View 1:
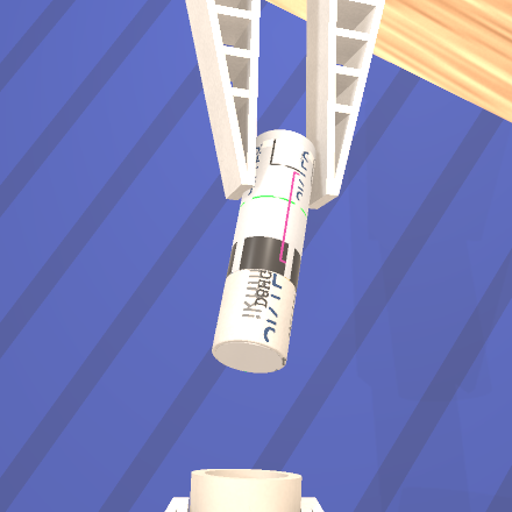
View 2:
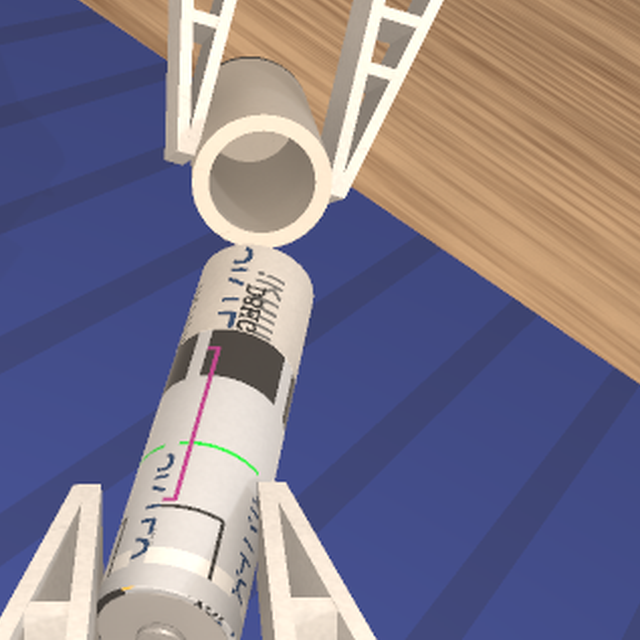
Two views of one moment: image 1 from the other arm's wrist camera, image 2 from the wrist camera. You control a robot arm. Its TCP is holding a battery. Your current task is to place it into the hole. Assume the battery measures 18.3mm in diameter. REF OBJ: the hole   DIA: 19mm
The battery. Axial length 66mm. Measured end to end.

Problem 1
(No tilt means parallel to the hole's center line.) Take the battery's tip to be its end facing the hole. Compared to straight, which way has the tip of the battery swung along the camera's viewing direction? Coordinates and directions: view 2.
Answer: Toward the camera

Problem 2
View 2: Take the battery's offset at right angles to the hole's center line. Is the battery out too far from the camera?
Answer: Yes

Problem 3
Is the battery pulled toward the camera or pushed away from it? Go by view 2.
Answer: pushed

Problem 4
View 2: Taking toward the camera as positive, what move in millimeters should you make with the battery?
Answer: 8.2 mm

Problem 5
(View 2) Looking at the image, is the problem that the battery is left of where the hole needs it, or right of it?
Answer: It's left of it.

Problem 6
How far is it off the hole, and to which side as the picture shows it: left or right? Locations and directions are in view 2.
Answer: 3.8 mm to the left

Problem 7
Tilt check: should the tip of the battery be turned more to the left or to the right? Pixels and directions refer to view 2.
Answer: left
